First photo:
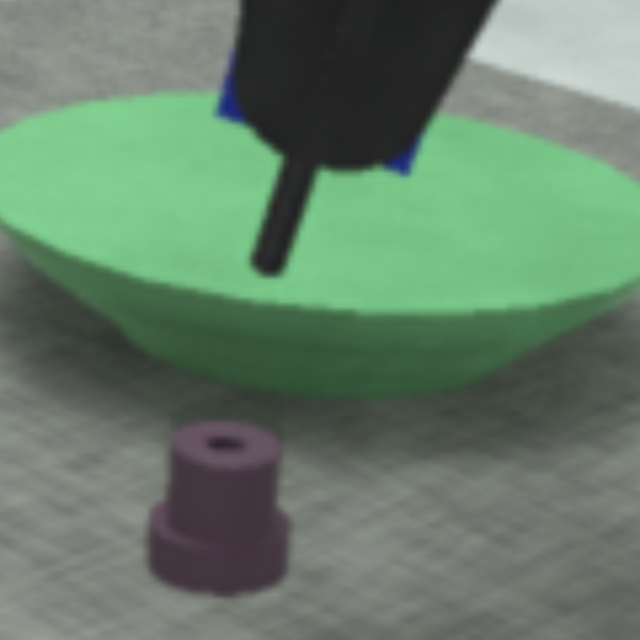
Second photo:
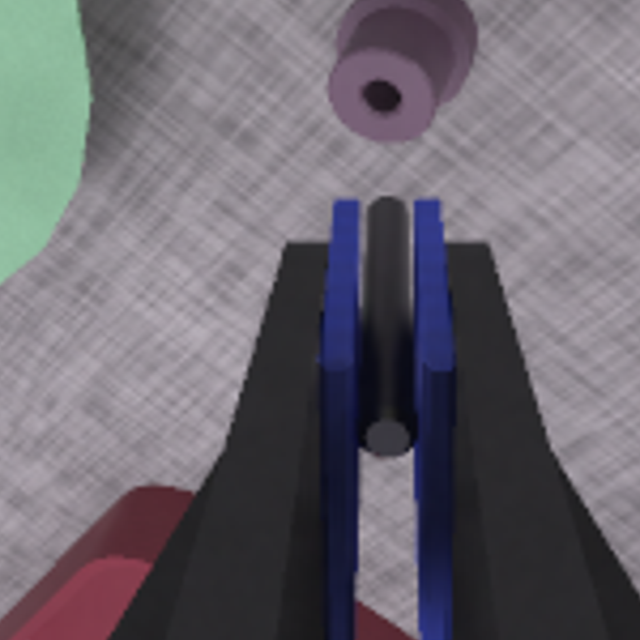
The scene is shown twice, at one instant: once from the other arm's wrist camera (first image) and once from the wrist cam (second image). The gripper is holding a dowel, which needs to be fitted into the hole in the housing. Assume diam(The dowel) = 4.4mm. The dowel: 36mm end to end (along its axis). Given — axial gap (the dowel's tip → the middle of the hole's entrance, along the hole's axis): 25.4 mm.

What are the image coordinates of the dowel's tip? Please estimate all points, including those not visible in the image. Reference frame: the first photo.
(265, 269)
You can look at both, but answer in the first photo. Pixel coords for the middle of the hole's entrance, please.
(226, 442)
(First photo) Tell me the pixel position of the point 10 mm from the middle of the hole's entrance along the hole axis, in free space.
(232, 366)
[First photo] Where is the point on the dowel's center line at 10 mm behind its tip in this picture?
(288, 200)
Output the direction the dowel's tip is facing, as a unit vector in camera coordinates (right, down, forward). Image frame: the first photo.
[-0.31, 0.75, 0.58]
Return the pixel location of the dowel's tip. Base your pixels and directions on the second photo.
(387, 213)
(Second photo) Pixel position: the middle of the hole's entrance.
(380, 98)
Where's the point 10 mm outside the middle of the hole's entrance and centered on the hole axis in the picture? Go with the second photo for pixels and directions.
(358, 145)
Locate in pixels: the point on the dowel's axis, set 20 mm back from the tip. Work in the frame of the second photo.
(387, 320)
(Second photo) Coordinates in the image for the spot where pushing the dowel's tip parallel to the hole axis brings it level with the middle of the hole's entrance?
(441, 81)
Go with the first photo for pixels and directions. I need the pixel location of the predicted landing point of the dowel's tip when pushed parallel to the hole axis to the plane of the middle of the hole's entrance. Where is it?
(249, 469)
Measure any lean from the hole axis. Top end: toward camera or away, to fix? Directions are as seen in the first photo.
away
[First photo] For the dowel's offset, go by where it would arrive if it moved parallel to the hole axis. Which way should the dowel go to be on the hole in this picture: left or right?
left
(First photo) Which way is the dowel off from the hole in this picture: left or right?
right
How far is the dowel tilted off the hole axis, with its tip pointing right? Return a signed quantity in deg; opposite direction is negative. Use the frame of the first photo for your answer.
-11
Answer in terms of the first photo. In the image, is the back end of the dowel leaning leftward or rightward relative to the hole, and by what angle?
Rightward, 11°
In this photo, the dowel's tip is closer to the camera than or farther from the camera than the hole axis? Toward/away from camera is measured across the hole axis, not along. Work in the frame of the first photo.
closer
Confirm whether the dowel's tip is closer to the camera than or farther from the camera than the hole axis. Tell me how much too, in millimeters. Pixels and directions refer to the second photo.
5.9 mm closer
